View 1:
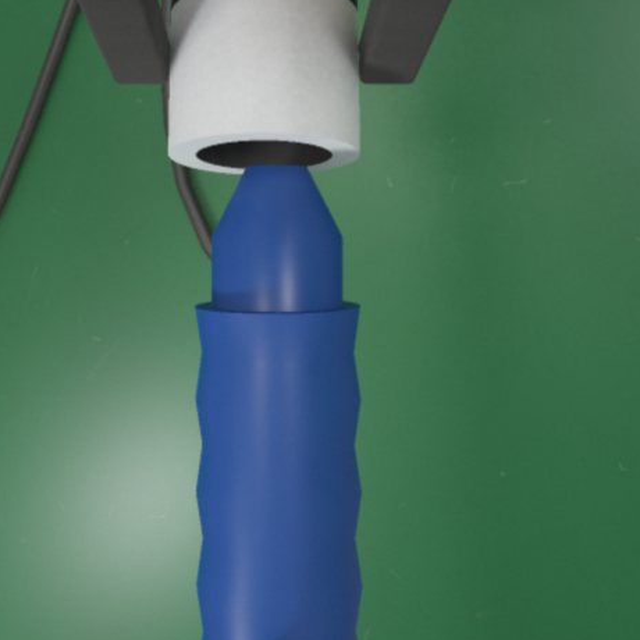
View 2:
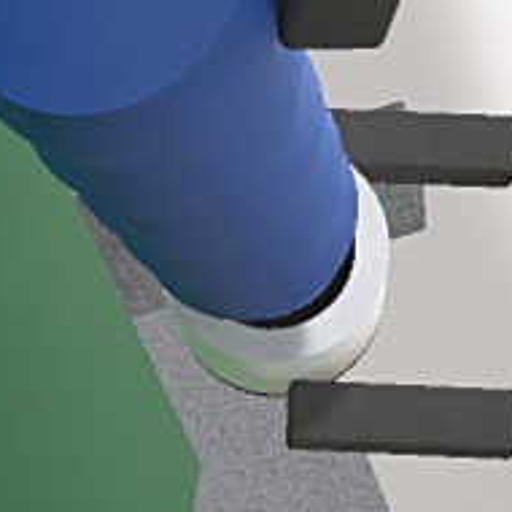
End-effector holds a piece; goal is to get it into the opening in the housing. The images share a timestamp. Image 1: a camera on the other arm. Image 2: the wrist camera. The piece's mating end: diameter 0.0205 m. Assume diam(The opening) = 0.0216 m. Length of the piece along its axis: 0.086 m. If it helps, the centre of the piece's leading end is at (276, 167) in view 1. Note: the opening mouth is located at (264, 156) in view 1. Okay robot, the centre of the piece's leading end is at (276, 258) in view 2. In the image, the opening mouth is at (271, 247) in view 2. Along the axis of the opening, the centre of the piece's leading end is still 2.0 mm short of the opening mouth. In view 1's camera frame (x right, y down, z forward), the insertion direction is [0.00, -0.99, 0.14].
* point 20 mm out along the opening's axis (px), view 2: (265, 201)
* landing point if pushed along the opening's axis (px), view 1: (276, 155)
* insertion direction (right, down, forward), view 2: [0.12, 0.22, 0.97]

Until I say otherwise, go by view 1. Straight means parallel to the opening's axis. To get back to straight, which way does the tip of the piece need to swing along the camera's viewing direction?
Away from the camera

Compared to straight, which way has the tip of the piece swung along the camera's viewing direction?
Toward the camera
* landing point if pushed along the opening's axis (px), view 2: (276, 262)

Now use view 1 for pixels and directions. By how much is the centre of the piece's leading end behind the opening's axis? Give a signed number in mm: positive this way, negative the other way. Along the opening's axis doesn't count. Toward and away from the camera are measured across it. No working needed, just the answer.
-1

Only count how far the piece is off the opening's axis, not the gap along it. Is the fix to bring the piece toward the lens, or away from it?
Away from the lens, 1 mm.
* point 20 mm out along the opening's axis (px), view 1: (263, 283)
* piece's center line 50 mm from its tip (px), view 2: (192, 126)
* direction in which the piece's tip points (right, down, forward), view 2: [0.25, 0.21, 0.95]
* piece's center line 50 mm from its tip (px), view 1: (278, 487)

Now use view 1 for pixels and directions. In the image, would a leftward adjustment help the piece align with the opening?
Yes

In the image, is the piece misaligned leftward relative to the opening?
No
